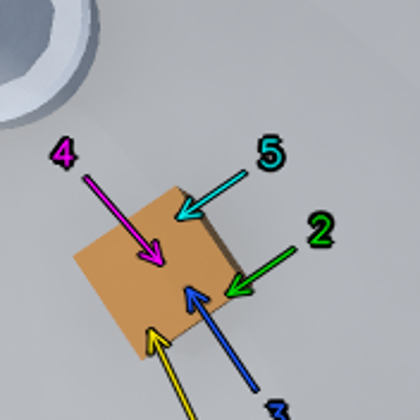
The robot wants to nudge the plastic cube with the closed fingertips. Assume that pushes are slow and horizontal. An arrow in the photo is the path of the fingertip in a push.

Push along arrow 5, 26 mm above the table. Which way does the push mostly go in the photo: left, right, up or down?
left

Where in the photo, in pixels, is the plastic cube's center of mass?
(168, 271)

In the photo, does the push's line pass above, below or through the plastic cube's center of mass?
Above it

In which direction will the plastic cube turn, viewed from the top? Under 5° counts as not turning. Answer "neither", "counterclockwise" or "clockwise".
counterclockwise
